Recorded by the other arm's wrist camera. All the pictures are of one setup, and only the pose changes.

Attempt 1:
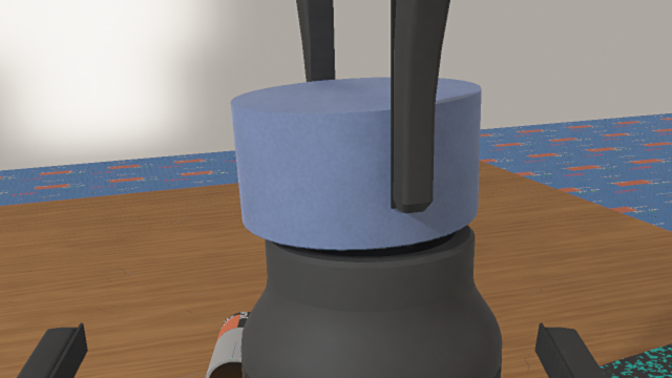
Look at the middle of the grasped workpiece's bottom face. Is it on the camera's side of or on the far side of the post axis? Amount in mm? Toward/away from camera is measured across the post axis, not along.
2 mm to the far side
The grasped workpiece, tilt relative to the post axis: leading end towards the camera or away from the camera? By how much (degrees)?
2° away
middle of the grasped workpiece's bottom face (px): [358, 211]
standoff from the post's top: 3 mm

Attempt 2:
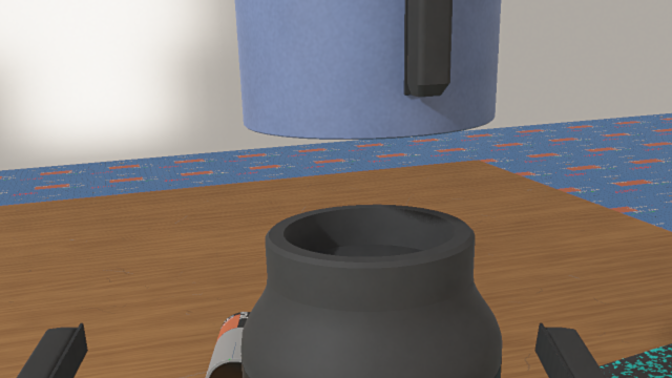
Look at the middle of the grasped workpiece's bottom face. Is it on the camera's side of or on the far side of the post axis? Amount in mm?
0 mm
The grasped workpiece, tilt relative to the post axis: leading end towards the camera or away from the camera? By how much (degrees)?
0°
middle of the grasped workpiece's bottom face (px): [367, 119]
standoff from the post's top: 23 mm
